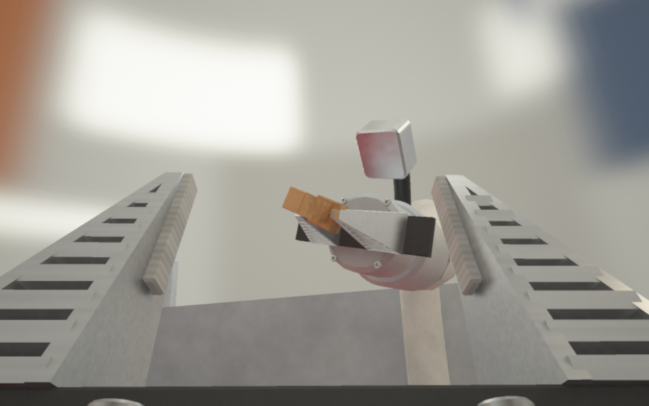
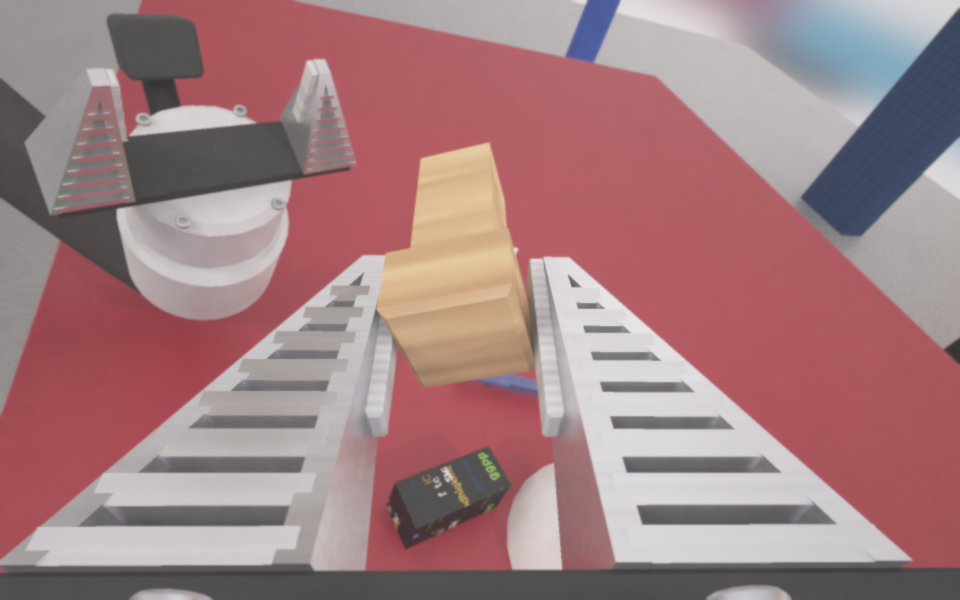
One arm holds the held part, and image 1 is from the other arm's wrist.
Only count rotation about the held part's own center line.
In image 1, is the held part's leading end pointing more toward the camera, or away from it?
toward

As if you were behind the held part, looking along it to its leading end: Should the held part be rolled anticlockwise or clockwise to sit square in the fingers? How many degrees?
clockwise, 15.5°

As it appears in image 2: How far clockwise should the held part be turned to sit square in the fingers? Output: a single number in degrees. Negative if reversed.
+15.5
